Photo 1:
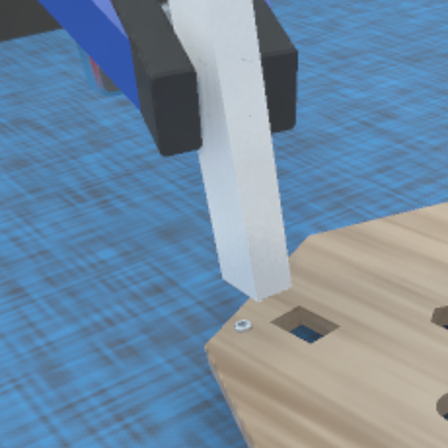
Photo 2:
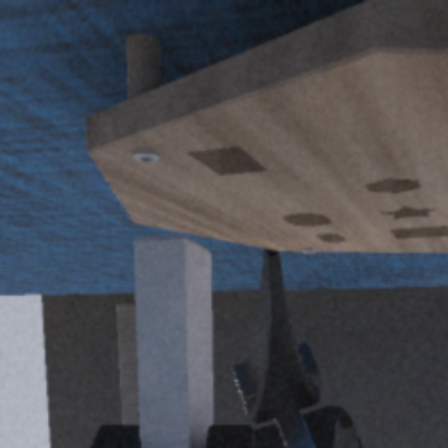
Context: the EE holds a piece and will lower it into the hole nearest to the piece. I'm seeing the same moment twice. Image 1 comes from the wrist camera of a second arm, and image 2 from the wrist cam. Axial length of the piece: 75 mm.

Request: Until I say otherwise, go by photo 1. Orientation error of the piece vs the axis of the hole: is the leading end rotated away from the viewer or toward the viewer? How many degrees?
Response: 1 deg toward
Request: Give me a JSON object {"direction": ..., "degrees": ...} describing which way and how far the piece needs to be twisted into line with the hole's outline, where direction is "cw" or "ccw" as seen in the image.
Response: {"direction": "ccw", "degrees": 6}
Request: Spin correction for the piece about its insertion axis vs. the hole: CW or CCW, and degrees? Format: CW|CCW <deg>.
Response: CCW 6
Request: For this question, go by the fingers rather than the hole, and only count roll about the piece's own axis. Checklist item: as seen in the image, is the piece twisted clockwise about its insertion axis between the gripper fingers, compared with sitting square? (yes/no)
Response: No
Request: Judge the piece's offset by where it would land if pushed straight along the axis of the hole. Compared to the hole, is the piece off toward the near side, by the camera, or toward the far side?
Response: Toward the near side, 2.6 mm.
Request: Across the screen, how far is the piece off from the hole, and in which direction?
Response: 8.9 mm to the left
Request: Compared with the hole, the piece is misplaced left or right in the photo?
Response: Left
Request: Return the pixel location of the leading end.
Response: (257, 285)
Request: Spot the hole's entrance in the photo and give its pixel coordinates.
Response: (304, 324)
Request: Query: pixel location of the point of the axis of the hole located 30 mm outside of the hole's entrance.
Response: (288, 199)
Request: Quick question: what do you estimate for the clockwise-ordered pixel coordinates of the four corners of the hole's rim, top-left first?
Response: (269, 322), (299, 305), (340, 326), (310, 344)
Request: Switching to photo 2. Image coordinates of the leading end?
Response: (174, 242)
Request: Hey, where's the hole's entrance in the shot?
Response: (229, 162)
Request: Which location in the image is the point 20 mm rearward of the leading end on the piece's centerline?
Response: (177, 364)
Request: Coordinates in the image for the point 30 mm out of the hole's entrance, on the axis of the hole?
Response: (230, 348)
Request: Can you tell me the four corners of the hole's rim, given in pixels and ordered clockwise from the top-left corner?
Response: (185, 152), (239, 146), (268, 170), (220, 175)
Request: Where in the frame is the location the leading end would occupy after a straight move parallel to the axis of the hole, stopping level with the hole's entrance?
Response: (172, 161)
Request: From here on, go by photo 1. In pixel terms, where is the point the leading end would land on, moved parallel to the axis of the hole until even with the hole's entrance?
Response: (265, 335)
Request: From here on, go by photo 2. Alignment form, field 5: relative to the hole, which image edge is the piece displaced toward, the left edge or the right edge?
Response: Left edge
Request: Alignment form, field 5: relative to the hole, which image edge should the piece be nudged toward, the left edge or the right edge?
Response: Right edge
